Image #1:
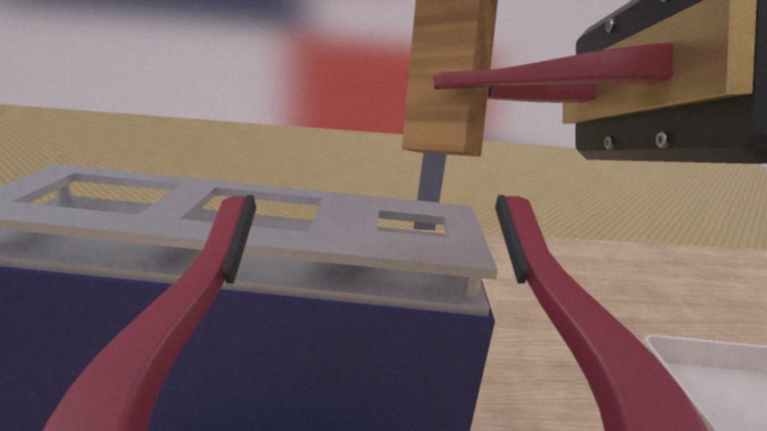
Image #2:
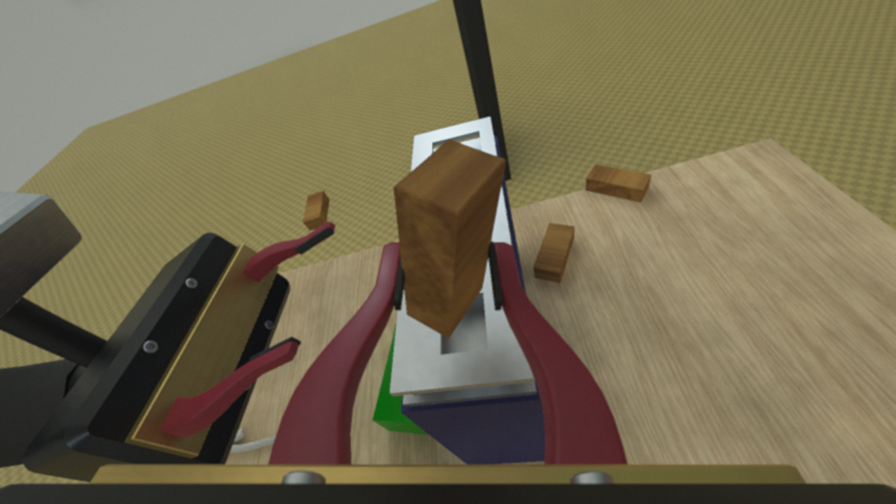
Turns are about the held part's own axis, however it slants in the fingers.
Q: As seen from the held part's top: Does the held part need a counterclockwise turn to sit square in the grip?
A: yes
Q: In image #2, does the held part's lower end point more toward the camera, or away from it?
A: away
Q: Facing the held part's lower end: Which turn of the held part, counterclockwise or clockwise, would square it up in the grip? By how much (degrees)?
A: clockwise, 31°
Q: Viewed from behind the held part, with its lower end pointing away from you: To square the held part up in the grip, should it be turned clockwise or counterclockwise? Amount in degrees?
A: counterclockwise, 31°
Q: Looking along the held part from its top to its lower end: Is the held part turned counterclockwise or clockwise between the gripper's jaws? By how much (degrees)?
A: clockwise, 31°
